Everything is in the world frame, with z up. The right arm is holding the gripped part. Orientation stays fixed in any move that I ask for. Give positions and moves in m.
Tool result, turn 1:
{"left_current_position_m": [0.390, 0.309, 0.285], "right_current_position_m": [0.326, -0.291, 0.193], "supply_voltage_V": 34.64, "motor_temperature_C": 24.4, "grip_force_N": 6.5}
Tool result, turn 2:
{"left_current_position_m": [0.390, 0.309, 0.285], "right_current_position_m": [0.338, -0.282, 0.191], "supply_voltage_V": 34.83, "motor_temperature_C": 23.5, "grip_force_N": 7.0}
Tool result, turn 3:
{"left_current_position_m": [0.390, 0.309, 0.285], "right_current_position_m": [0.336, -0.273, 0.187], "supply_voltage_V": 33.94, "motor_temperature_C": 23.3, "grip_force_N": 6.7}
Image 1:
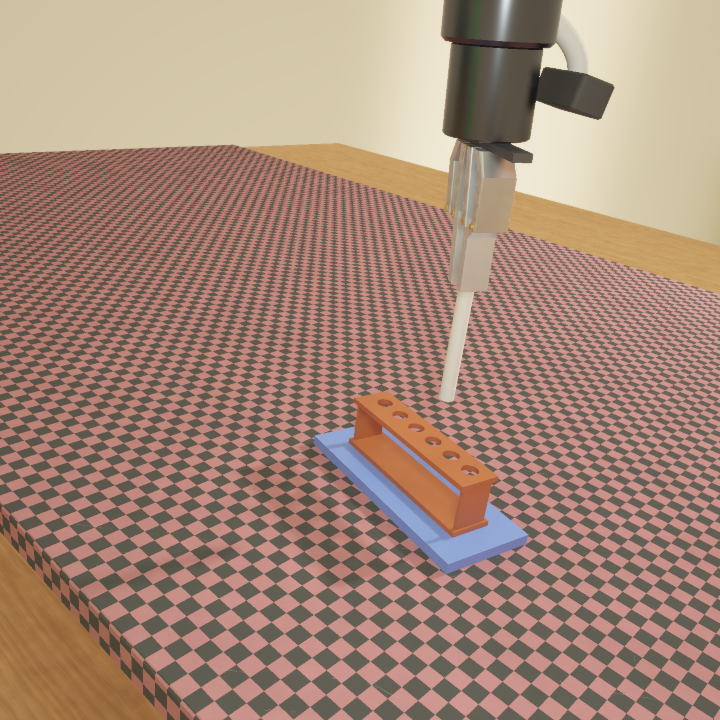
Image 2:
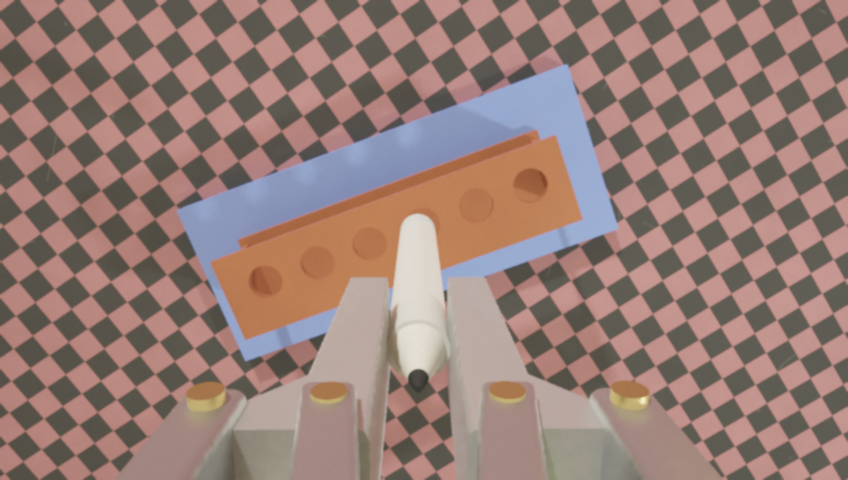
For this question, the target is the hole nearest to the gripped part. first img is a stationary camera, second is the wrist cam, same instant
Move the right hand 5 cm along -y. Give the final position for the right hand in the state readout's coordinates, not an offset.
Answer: [0.336, -0.323, 0.187]
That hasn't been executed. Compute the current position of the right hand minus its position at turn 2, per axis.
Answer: [-0.002, 0.009, -0.004]
